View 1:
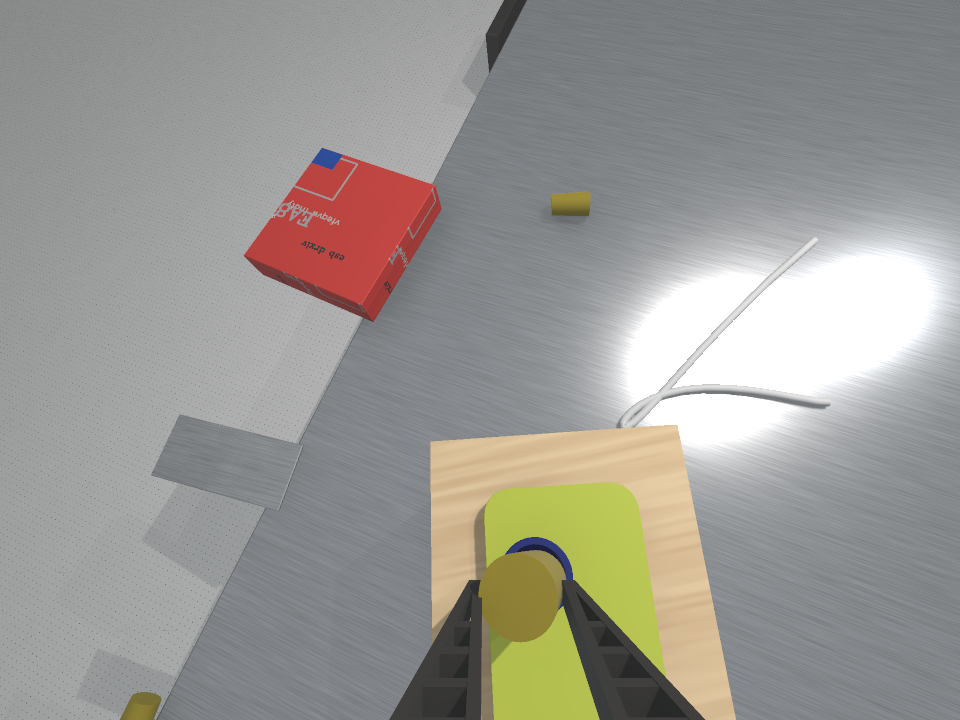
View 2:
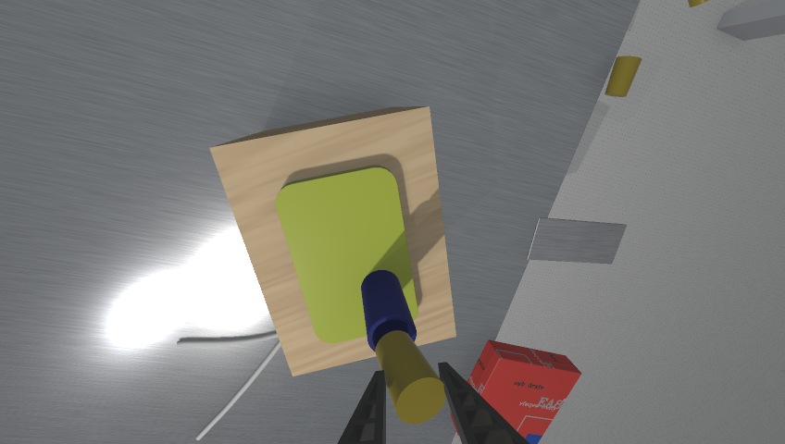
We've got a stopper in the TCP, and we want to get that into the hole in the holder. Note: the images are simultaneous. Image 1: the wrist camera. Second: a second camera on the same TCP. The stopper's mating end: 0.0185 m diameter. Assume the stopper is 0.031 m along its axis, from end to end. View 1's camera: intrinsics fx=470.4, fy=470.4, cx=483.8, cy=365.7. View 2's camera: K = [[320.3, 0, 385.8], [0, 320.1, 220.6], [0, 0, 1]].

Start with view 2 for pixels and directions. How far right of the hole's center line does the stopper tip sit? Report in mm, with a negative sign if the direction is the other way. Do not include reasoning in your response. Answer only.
-0.4
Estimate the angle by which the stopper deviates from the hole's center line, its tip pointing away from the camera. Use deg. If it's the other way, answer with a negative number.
+2
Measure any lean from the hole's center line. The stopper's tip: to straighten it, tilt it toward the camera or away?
Toward, by 2°.
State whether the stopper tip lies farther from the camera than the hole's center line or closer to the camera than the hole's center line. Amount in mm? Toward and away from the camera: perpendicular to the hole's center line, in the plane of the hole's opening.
closer, 0.7 mm
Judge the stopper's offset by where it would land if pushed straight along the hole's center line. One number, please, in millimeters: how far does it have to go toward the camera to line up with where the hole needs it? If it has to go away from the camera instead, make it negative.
-0.7 mm
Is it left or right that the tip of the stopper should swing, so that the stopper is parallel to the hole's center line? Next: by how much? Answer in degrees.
right, 10°
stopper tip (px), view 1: (537, 580)
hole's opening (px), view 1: (536, 576)
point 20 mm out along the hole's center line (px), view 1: (536, 581)
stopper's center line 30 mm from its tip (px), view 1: (518, 595)
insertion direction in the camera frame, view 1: [0.10, 0.35, 0.93]
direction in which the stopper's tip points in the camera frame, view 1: [0.26, 0.29, 0.92]
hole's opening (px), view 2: (392, 336)
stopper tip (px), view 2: (393, 347)
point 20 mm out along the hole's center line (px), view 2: (400, 369)
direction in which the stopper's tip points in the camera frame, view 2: [-0.30, -0.26, 0.92]
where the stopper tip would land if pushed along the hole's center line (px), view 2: (391, 335)
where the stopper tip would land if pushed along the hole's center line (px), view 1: (537, 578)
